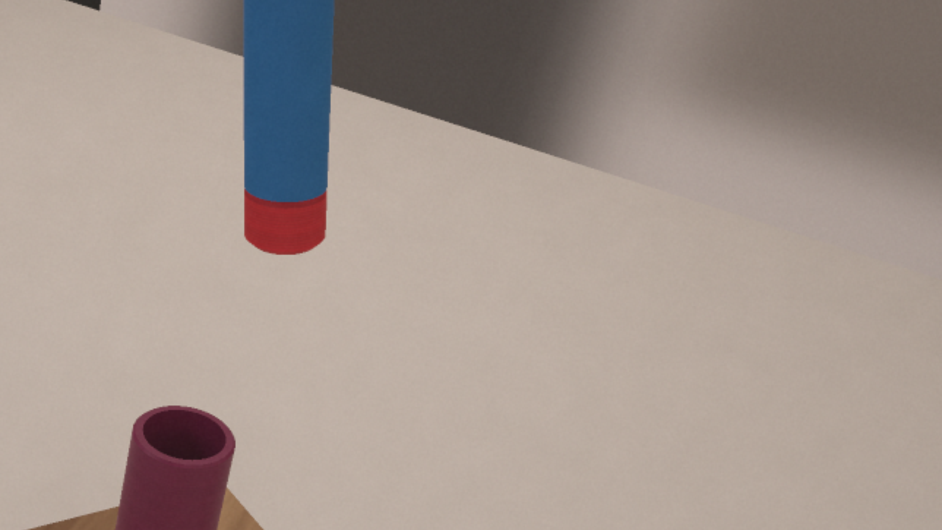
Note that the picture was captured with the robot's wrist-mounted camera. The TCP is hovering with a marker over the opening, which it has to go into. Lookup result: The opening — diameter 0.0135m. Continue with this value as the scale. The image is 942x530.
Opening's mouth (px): [184, 434]
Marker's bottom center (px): [284, 239]
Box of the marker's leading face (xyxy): [251, 225, 318, 255]
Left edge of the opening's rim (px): [143, 425]
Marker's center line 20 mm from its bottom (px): [287, 106]
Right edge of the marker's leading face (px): [318, 241]
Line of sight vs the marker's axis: 64 deg
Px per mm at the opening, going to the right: 6.3
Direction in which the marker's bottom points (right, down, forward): [-0.01, 0.90, 0.43]
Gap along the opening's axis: 38 mm
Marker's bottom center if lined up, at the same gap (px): [226, 220]

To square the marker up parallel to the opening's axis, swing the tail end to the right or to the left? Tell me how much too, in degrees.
Right, 10 deg

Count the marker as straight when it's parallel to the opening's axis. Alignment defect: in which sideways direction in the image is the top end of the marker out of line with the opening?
Left

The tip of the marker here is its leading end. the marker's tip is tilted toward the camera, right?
no

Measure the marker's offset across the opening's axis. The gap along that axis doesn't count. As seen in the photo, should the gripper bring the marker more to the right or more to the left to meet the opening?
It should bring it more to the left.

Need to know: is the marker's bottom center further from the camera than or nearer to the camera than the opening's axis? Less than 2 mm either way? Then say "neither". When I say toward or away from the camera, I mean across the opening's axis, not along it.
Nearer

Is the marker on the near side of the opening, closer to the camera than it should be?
Yes
